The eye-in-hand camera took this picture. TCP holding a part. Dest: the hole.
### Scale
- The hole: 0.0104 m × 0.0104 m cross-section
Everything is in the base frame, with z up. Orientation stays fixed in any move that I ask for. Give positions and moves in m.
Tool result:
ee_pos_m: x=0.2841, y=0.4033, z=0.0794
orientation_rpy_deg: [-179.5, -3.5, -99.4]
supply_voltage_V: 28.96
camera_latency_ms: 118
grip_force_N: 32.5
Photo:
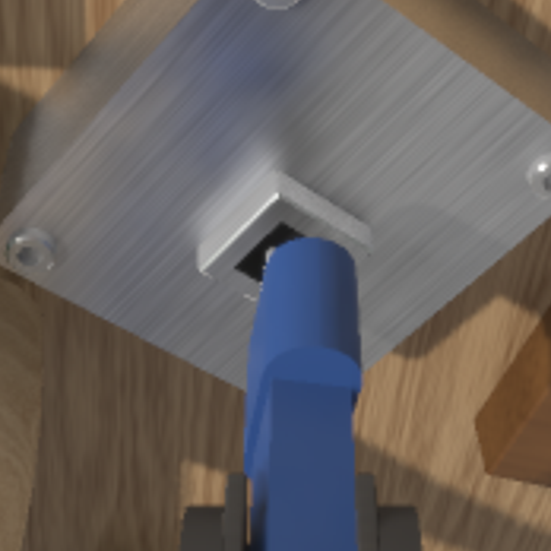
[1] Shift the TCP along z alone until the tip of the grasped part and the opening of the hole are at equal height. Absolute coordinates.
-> x=0.2841, y=0.4033, z=0.0727
